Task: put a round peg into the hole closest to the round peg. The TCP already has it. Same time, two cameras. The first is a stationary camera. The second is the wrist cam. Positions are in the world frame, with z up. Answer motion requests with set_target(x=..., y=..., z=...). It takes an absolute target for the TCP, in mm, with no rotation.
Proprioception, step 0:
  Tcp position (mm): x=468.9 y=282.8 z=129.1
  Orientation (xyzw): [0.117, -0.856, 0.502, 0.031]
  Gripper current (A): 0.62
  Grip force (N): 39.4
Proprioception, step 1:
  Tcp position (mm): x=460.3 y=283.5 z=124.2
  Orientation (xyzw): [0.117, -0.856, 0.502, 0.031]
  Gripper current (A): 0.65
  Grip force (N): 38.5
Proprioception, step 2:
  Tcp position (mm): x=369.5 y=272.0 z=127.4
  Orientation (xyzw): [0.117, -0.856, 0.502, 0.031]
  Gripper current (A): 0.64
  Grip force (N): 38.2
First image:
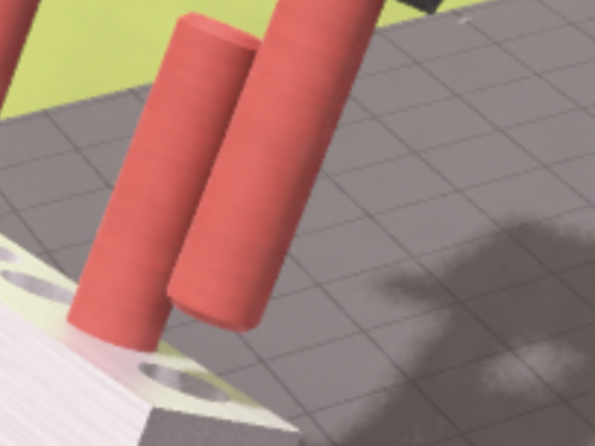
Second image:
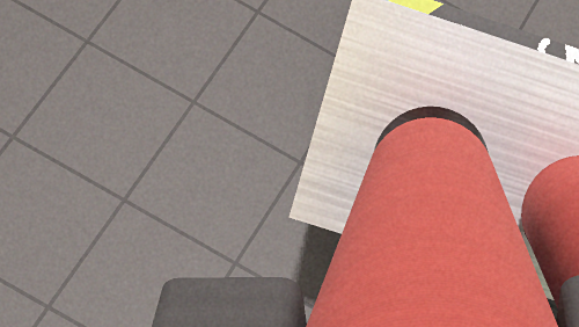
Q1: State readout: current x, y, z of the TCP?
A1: x=369.5 y=272.0 z=127.4
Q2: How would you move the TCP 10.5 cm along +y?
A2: set_target(x=369.5, y=377.0, z=127.4)
